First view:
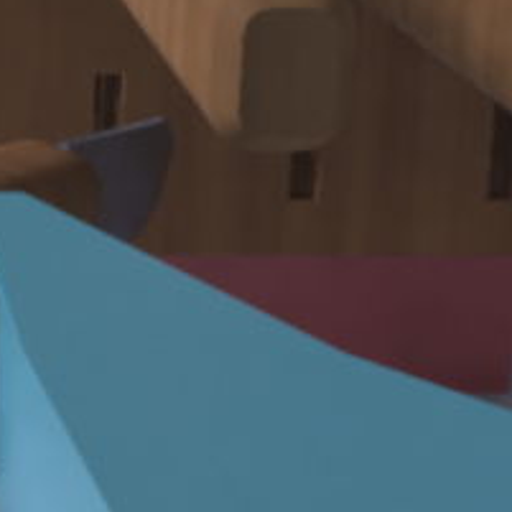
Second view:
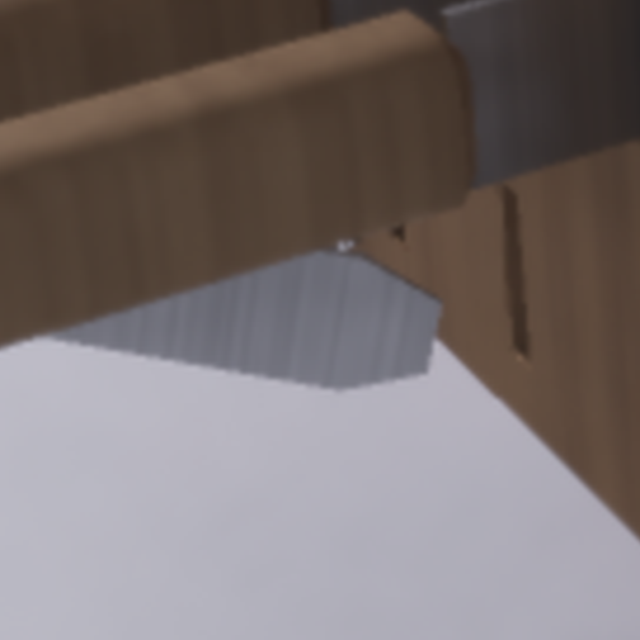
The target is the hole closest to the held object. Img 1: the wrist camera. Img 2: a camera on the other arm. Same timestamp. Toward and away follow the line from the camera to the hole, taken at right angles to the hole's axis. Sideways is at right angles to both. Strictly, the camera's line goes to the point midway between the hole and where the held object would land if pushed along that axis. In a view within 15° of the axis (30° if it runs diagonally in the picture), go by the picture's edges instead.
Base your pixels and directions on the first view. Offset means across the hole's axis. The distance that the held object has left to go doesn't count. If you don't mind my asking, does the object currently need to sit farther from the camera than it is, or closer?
closer
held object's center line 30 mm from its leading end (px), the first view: (92, 199)
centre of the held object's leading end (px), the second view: (434, 337)
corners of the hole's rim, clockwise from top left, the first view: (96, 74), (123, 74), (117, 201), (91, 201)
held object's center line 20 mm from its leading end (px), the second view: (228, 300)

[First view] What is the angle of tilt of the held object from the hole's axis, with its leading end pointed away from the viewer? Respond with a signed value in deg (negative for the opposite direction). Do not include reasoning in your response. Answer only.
+27

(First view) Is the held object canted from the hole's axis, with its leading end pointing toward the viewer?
no
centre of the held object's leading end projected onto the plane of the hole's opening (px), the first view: (146, 141)
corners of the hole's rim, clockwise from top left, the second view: (497, 180), (516, 196), (529, 366), (511, 349)
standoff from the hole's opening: 11.6 mm
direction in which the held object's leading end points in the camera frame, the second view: [0.99, 0.16, -0.05]
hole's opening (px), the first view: (107, 138)
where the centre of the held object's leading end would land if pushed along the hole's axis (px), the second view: (541, 302)
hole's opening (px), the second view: (513, 274)

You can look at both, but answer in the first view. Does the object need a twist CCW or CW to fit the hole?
It needs a 12° twist CCW.

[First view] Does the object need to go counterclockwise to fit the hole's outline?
Yes
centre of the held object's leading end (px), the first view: (165, 172)

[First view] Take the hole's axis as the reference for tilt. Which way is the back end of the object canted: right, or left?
It's canted left.

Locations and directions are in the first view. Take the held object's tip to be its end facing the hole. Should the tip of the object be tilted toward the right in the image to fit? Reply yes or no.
no
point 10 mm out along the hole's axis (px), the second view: (423, 303)

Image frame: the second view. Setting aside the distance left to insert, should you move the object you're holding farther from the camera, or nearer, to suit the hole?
Farther

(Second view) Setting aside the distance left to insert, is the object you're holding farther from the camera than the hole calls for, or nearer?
Nearer

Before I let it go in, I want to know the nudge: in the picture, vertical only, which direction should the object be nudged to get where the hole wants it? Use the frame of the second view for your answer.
Up
